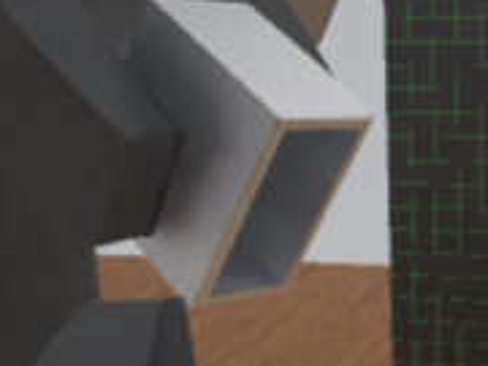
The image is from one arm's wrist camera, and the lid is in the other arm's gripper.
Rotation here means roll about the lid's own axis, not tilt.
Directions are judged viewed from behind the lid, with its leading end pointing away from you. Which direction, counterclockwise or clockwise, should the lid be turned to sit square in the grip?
Clockwise
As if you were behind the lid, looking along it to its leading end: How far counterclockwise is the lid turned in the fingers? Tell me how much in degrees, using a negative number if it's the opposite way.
7
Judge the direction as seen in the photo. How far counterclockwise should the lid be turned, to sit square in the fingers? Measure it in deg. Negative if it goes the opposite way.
7
